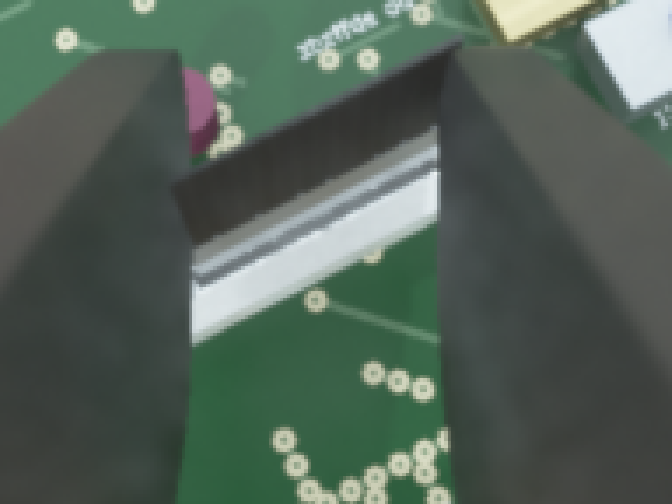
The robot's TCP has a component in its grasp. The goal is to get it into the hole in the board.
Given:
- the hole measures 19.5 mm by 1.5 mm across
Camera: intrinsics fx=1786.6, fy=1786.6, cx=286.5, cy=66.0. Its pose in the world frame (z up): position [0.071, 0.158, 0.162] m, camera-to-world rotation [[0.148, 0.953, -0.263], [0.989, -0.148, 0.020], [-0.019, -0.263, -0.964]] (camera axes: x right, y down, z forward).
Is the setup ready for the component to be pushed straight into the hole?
Yes. It's lined up and straight, so push it straight in.

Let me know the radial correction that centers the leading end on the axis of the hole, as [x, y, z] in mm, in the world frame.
[0.1, 0.1, 0.0]

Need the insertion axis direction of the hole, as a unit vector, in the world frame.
[0.00, 0.00, -1.00]

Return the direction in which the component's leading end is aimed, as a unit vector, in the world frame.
[0.00, 0.00, -1.00]

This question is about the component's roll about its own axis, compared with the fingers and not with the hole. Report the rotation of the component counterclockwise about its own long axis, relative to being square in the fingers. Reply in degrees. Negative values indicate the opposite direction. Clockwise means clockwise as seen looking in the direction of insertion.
+27

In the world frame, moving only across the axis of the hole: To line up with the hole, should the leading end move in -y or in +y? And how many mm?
0.1 mm +y
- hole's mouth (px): (316, 219)
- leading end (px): (315, 212)
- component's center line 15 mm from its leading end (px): (314, 168)
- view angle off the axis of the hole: 10°
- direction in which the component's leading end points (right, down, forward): [0.02, 0.26, 0.96]

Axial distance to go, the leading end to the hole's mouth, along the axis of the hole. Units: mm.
Unclear from nearly end-on: roughly 0 to 6 mm. A look from the side would help.
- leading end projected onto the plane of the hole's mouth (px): (315, 217)
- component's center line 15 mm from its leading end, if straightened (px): (314, 167)
